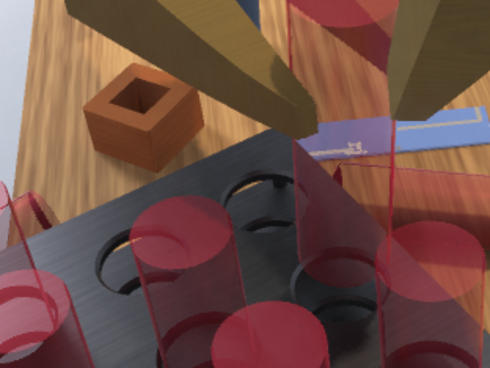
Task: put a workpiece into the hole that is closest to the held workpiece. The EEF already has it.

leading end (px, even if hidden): [344, 253]
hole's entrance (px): [340, 283]
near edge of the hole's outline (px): [343, 319]
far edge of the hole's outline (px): [337, 249]
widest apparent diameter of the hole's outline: 93 px
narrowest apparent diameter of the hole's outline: 70 px
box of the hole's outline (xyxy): [294, 249, 387, 319]
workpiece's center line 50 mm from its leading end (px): [343, 114]
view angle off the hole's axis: 42 degrees
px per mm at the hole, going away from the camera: 2.6
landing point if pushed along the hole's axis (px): [347, 293]

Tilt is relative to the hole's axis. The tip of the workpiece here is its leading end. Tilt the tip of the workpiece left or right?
Right

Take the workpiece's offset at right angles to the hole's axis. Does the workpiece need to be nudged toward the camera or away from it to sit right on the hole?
Away from it

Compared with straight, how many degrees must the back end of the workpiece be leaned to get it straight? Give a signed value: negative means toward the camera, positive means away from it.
+2°

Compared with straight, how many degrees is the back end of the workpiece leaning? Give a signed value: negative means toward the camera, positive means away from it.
-2°
